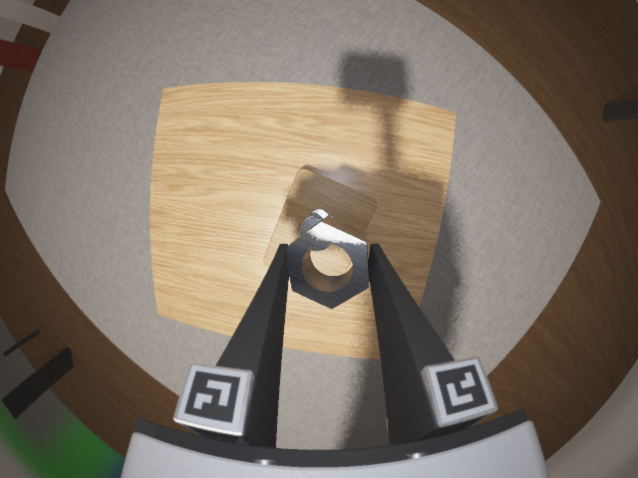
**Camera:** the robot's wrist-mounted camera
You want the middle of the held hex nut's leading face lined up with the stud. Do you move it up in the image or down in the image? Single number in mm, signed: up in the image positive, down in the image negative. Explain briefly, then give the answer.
Leading end at (332, 255), stud at (316, 234)
Gap along the axis ≈ 30.4 mm
Pushed straight on, it lands at (333, 242)
Its miss has a component of 7.0 px down in the image
Scale that way ≈ 1.47 px/mm
Offset = 7.0 / 1.47 = 4.8 mm
=> +4.8
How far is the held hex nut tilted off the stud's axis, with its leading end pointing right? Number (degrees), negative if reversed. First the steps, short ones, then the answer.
Leading end at (332, 255)
20 mm back along its center line: (327, 268)
If it were straight, that would be at (332, 267)
The difference has a component of 5.0 px left
At about 2.12 px/mm, that's 5.0 / 2.12 = 2.4 mm
Its back end leans asin(2.4 / 20) = 7° that way, so its leading end points right
=> +7
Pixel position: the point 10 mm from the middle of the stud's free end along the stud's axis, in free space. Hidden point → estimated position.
(315, 238)
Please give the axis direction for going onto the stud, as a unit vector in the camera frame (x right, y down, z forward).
[0.06, -0.22, 0.97]
